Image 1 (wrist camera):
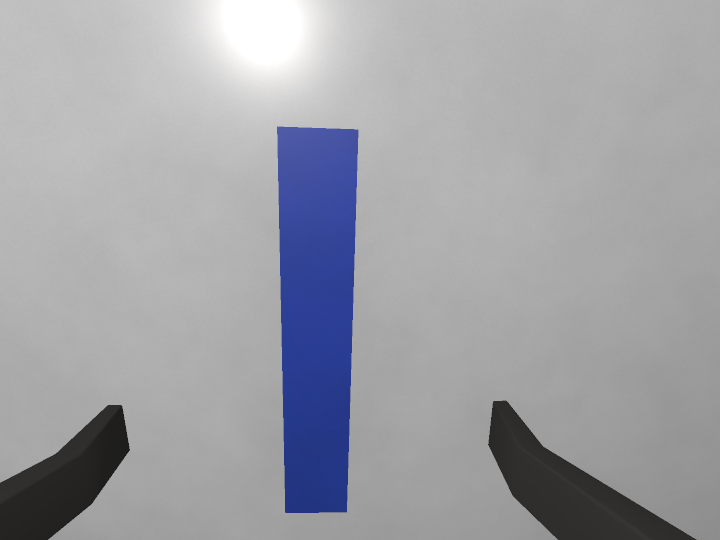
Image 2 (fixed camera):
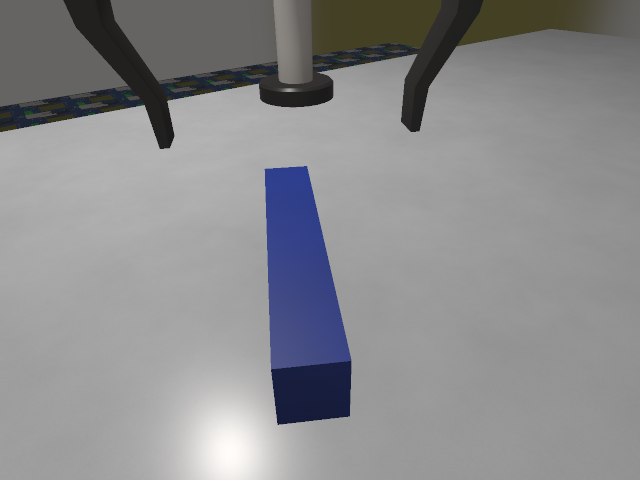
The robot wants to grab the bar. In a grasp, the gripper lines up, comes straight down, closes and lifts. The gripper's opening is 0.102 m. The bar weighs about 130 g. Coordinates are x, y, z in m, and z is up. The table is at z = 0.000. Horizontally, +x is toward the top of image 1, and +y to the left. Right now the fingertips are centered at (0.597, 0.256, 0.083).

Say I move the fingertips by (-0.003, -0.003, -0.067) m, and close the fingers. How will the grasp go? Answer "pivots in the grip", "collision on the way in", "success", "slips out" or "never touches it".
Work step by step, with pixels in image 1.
Open fingertips: (211, 332) and (447, 331)
Their height above the table: 0.015 m
Way in: clear.
The fingers overlap it by 0.016 m from their tips.
Width at the pads: 0.027 m
Once gripped, the pads press on it head-on.
Weight: about 130 g
Center of mass: (319, 330), 0.001 m horizontally from the middle of where it's gripped
The pads can hold that.
Answer: success

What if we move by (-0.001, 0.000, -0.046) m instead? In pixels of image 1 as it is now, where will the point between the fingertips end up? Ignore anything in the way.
(320, 352)

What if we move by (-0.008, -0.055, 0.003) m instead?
(503, 450)

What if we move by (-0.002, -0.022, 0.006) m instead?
(389, 445)

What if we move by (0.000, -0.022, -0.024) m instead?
(382, 379)

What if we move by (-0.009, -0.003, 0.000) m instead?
(322, 451)

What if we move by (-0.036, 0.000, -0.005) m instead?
(315, 511)
